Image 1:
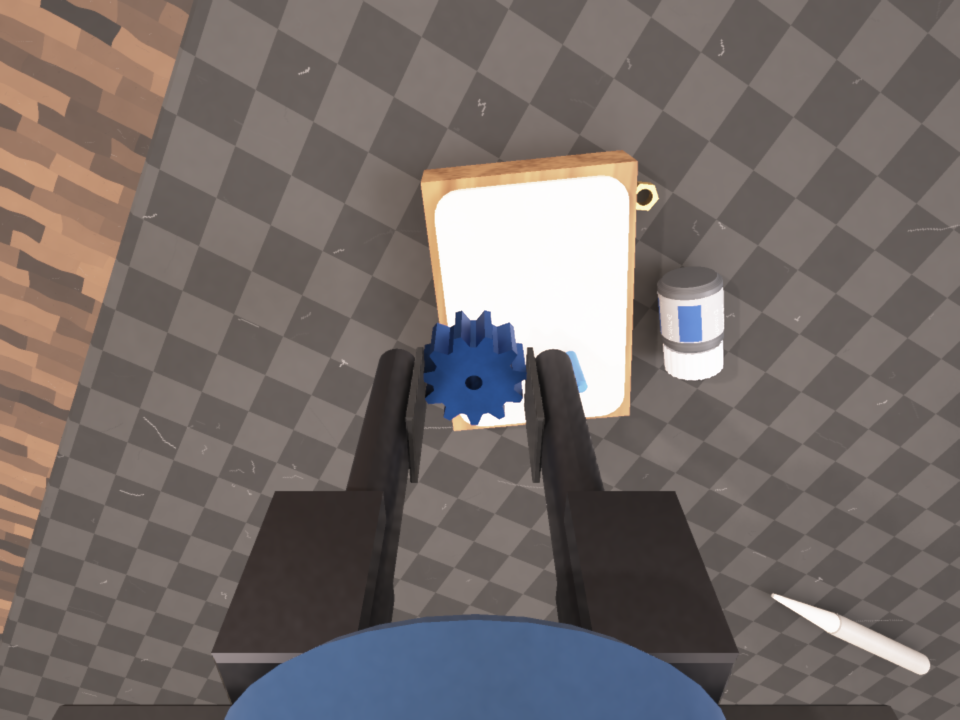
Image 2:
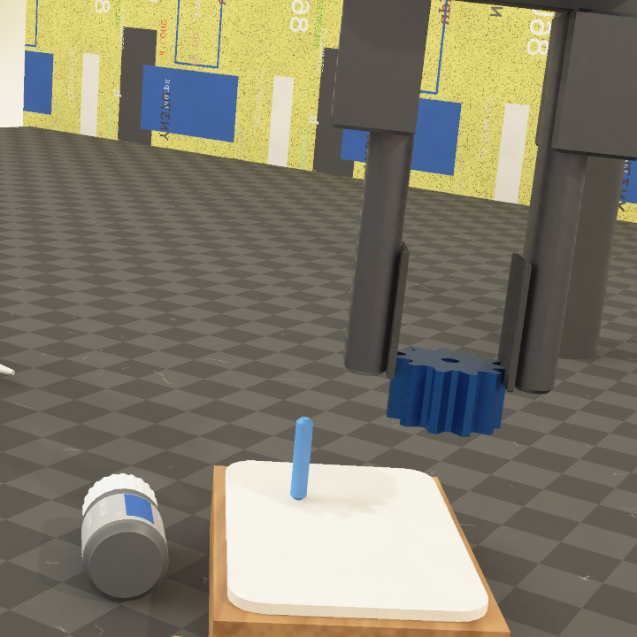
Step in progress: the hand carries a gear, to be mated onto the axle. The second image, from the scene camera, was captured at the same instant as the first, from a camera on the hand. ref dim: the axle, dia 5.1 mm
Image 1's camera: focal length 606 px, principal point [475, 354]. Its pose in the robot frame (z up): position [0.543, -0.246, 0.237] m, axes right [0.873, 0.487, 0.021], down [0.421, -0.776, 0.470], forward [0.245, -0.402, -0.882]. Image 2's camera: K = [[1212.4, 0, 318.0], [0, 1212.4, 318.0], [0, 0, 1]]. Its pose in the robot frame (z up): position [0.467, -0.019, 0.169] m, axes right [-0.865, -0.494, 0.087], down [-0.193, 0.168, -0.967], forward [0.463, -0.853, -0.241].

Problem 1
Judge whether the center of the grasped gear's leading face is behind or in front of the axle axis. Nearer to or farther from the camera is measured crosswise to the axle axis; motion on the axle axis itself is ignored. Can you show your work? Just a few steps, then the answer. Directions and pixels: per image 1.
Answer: Image 1: leading end at [473, 353], axle at [581, 388]
Image 2: leading end at [442, 419], axle at [305, 418]
Let g be the gap along the axis, d the offset away from image 1's camera, and s the offset to the right in image 1
s ≈ -33.5 mm
In image 1 it looks -21.8 mm out along the axis: 0.55 g + 0.83 d + 0.12 s = -21.8
In image 2 it looks 3.0 mm out along the axis: 0.95 g + 0.31 d - 0.07 s = 3.0
Solving: g = 9.8 mm, d = -27.9 mm
Final answer: in front
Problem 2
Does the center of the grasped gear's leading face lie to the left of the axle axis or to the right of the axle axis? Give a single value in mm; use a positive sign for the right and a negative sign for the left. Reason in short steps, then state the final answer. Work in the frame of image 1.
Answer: Leading end at [473, 353], axle at [581, 388]
Gap along the axis ≈ 9.9 mm
Pushed straight on, it lands at [473, 339]
Its miss has a component of 95.9 px to the left
Scale that way ≈ 2.87 px/mm
Offset = 95.9 / 2.87 = 33.4 mm
Final answer: -33.4
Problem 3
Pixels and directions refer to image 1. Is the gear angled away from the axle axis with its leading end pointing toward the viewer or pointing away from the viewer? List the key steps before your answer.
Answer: If it were straight, the gear would be seen about 28° from end-on
It's seen about 31° from end-on
Its back end leans 31 - 28 = 3° away from the viewer, so its leading end points toward the viewer
Final answer: toward
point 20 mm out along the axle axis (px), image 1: [592, 420]
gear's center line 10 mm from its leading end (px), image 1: [473, 369]
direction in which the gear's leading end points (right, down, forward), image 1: [0.00, -0.52, 0.85]
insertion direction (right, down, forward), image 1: [-0.02, -0.47, 0.88]
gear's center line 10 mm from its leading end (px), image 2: [447, 385]
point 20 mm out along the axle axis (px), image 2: [310, 354]
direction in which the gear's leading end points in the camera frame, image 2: [-0.11, 0.98, 0.18]
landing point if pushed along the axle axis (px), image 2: [438, 452]
